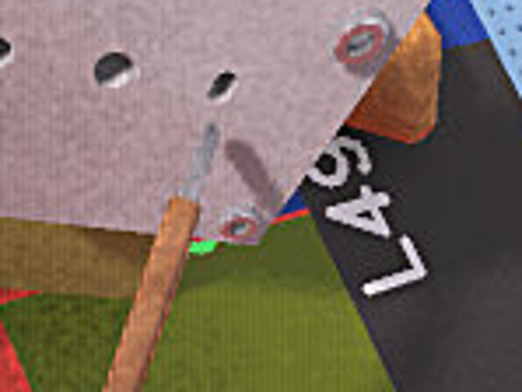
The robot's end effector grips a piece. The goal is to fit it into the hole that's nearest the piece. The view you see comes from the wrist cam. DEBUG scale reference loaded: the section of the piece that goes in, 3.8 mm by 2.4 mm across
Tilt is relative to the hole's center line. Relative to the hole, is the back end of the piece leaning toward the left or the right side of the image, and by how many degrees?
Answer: Toward the left side, 21 degrees

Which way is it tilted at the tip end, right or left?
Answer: right

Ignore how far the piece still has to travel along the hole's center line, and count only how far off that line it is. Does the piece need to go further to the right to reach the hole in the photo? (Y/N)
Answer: Y

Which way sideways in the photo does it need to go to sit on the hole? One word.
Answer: right

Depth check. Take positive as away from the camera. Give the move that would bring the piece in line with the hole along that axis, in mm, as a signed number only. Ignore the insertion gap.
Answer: -4.2

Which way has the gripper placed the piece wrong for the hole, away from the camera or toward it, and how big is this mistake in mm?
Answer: Away from the camera, 4.2 mm.
